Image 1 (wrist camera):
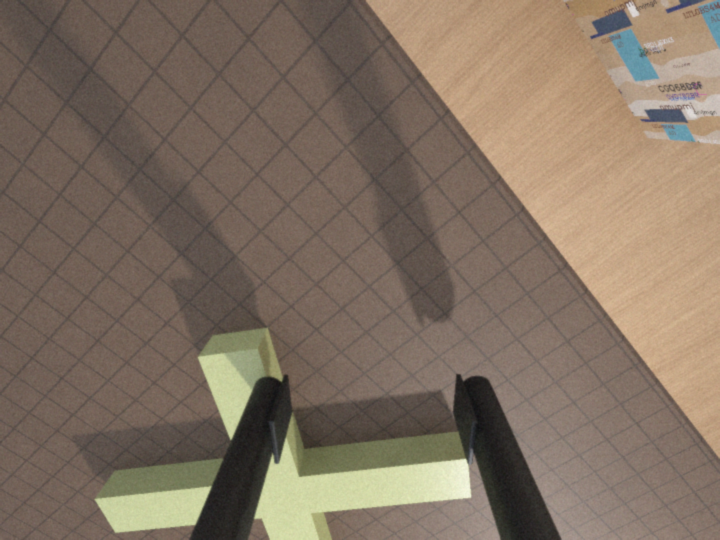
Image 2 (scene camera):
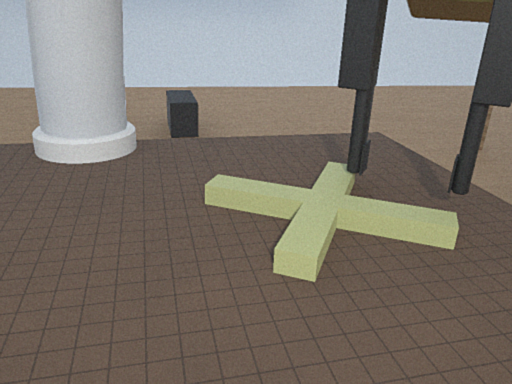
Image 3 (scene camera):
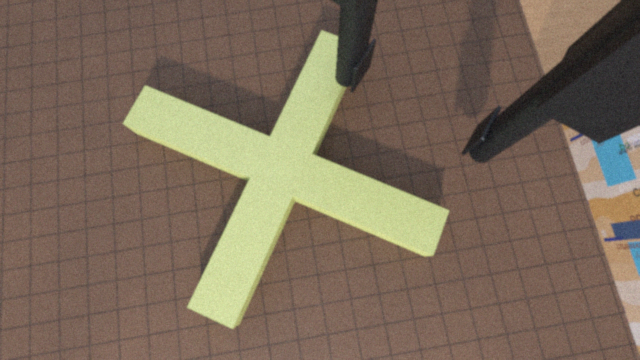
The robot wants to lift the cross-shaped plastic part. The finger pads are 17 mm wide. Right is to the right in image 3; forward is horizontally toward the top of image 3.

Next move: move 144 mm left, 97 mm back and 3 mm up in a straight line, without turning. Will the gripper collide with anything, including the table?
No
